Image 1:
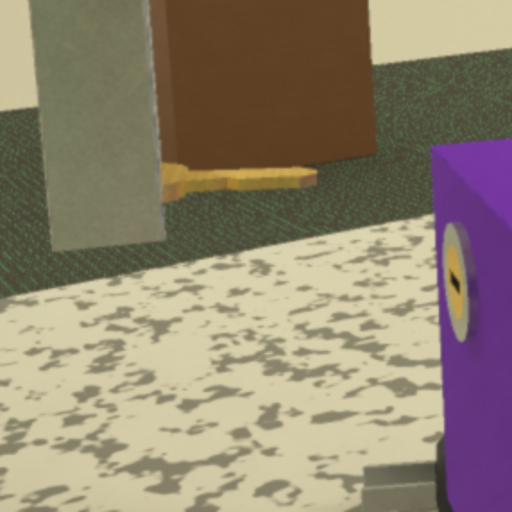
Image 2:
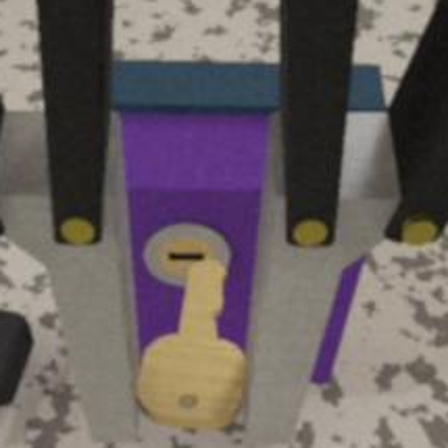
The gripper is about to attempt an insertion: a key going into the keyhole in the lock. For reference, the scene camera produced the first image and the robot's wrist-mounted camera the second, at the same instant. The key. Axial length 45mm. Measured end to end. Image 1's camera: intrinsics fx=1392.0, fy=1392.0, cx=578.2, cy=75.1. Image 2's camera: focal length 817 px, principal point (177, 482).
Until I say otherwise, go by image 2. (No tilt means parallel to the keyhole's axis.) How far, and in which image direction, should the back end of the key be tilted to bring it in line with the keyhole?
7° to the right
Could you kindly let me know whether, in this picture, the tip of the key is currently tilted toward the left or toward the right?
The tip is tilted toward the right.
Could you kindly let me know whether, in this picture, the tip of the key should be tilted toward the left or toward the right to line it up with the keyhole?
The tip should be tilted toward the left.
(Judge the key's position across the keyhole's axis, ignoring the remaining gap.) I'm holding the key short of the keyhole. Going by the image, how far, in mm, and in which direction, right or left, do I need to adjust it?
5.9 mm, left
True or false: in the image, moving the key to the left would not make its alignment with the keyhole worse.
True
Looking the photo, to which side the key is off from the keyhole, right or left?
Right
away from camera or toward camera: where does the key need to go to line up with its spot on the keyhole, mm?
away from camera, 24.6 mm
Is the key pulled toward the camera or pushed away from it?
pulled
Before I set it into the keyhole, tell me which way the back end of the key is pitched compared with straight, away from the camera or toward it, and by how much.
Toward the camera by 2°
